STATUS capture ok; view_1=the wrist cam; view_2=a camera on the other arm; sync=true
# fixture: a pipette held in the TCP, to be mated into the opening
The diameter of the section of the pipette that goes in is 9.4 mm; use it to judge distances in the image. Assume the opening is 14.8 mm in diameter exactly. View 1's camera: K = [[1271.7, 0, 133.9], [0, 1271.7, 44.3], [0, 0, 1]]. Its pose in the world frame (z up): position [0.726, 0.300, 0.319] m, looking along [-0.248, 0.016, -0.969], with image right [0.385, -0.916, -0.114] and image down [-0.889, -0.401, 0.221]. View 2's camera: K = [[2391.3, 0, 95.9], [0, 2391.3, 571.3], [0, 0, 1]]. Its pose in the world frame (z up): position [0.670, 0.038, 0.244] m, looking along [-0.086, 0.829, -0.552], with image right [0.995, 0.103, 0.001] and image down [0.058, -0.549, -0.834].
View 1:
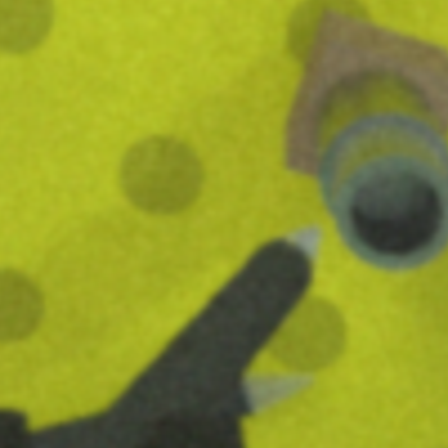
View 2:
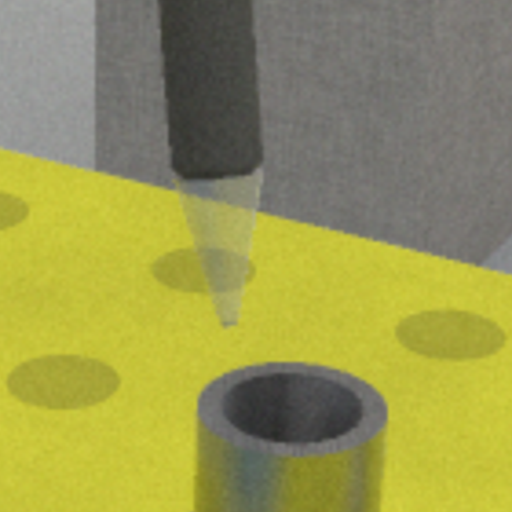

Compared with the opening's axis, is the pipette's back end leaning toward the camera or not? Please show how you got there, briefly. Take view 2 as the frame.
If it were straight, the pipette would be seen about 62° from end-on
It's seen about 79° from end-on
Its back end leans 79 - 62 = 17° away from the camera, so its tip points toward the camera
So: no
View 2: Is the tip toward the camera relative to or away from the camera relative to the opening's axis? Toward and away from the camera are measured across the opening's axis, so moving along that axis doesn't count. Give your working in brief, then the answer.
View 2: tip at (228, 324), opening at (292, 407)
View 1: tip at (314, 232), opening at (396, 213)
Let g be the gap along the axis, d the offset away from view 2's camera, and s the offset to the right in view 2
s ≈ -7.0 mm
In view 2 it looks 8.5 mm out along the axis: 0.87 g + 0.49 d + 0.01 s = 8.5
In view 1 it looks -13.2 mm across the axis (right is positive): -0.8 d + 0.6 s = -13.2
Solving: g = 3.5 mm, d = 11.2 mm
So: away
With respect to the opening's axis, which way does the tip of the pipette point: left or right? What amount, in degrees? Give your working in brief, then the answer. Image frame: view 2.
Tip at (228, 324)
30 mm back along its center line: (207, 37)
If it were straight, that would be at (238, 56)
The difference has a component of 32.9 px left
At about 9.89 px/mm, that's 32.9 / 9.89 = 3.3 mm
Its back end leans asin(3.3 / 30) = 6° that way, so its tip points right
So: right, 6°
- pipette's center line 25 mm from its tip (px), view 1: (264, 290)
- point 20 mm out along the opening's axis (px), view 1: (407, 261)
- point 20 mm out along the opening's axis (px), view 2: (301, 230)
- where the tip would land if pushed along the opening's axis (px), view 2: (227, 353)
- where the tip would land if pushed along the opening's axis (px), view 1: (314, 224)
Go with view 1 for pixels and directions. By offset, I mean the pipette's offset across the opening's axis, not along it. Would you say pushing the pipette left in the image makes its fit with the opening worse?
Yes
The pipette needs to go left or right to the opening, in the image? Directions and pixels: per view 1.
Right
